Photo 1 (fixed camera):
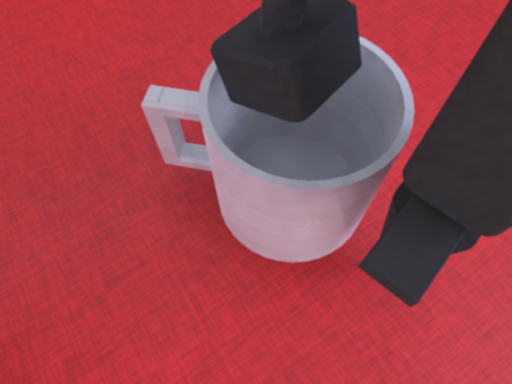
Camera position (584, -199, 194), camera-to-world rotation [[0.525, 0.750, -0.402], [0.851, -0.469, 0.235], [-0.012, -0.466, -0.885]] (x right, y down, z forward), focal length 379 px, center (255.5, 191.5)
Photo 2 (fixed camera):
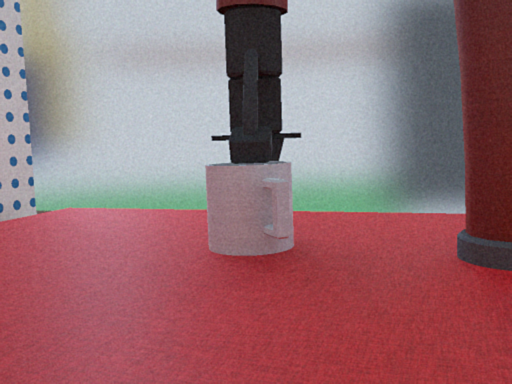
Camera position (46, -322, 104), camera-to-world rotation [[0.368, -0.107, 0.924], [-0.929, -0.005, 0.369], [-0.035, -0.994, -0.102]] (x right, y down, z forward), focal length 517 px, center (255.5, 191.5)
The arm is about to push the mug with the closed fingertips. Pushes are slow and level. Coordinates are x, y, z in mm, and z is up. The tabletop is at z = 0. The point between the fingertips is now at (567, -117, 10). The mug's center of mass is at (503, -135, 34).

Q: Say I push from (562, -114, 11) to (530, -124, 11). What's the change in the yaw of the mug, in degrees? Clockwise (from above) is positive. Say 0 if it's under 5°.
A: 0
